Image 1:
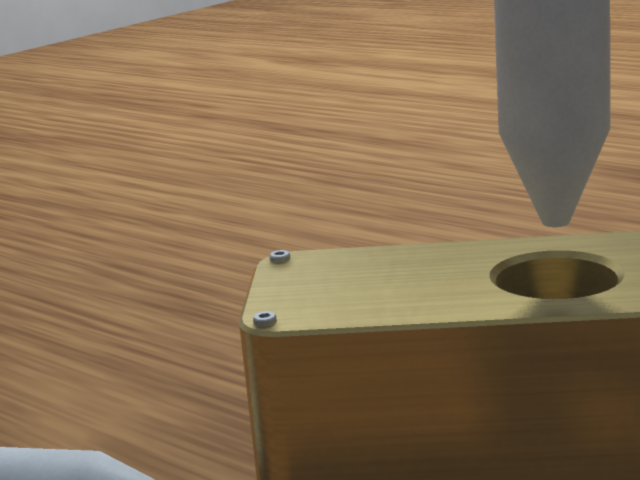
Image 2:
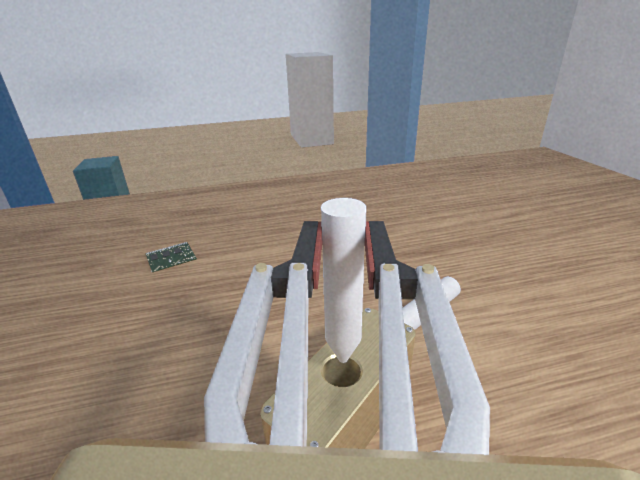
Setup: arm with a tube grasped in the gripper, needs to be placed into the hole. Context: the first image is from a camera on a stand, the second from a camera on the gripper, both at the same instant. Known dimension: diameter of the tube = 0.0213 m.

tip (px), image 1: (555, 222)
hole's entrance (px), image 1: (556, 273)
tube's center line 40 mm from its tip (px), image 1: (551, 21)
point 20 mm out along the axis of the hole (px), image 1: (554, 178)
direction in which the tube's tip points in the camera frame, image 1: [0.08, 0.94, 0.33]
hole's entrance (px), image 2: (341, 369)
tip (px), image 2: (343, 359)
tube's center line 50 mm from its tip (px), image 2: (343, 294)
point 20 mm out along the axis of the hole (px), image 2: (341, 346)
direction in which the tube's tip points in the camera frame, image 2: [0.03, 0.87, 0.50]
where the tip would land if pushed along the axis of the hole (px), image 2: (343, 371)
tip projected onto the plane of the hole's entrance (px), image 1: (556, 271)
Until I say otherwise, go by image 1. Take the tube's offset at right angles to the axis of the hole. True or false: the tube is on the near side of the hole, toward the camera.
False
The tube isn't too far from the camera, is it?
Yes, it is.
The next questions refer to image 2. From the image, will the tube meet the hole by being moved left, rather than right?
Yes
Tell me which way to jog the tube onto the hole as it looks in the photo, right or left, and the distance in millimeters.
Left, 0.9 millimeters
